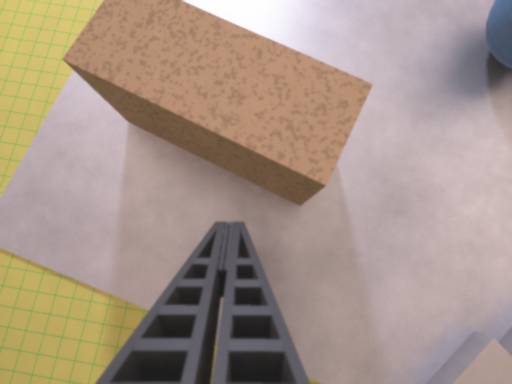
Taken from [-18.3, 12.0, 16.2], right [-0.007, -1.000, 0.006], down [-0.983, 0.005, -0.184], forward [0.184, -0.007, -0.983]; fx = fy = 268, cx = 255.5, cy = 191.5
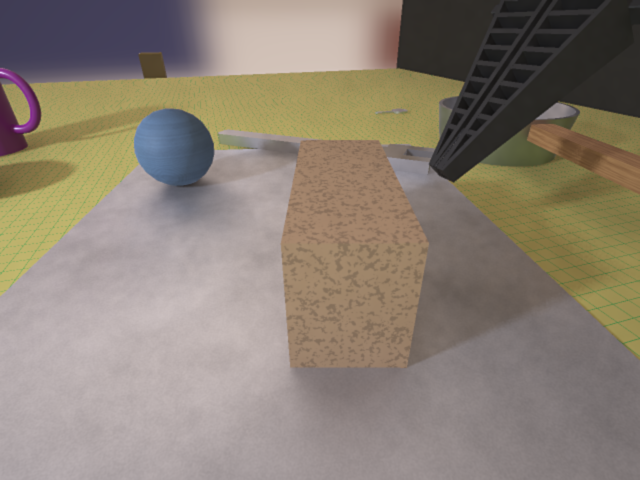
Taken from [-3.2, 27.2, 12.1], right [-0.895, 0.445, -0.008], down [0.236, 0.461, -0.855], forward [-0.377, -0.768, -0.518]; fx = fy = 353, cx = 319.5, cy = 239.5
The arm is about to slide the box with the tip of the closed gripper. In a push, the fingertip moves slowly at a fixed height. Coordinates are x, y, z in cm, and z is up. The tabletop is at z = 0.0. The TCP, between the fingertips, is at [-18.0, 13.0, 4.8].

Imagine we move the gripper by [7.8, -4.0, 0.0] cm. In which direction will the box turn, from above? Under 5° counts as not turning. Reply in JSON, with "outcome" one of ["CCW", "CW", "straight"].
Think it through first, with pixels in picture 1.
The push goes from [230, 234] to [316, 66].
In picture 1, it goes mostly up.
The center of mass is at [224, 107]. Projected to the push's height, it's at [220, 88].
The push's line passes right of the center of mass.
Pushing up, right of the center of mass, turns it counterclockwise.
Answer: {"outcome": "CCW"}
